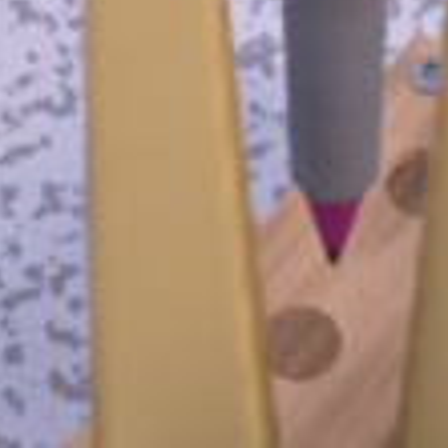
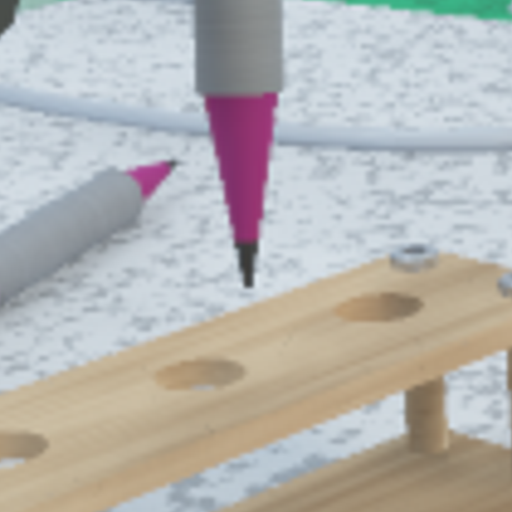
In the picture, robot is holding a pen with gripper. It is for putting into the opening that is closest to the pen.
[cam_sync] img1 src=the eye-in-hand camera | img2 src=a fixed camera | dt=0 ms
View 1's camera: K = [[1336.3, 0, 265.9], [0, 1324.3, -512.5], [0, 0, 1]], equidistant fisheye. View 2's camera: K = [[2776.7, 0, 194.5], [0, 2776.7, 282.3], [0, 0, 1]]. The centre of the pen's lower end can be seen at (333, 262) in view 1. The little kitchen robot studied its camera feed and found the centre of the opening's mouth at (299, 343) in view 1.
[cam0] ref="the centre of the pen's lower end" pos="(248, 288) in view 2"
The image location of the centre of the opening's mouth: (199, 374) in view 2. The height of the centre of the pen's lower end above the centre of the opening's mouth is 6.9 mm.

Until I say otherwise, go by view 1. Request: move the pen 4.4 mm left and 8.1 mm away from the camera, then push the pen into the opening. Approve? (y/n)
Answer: No. That move goes the wrong way. Tilt the pen's top 10° toward the camera, pivoting on its lower end. Shift the pen 4.4 mm left and 8.1 mm toward the camera. Then guide it straight in.
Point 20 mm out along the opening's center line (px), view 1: (294, 292)
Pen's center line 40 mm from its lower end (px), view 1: (334, 58)
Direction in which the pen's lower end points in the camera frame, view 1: [0.03, 0.89, 0.45]
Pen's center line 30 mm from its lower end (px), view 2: (237, 8)
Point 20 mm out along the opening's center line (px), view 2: (182, 194)
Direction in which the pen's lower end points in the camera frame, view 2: [0.04, 0.99, 0.14]
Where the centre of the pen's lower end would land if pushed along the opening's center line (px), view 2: (253, 348)
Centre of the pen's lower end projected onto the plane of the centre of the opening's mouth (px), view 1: (333, 281)
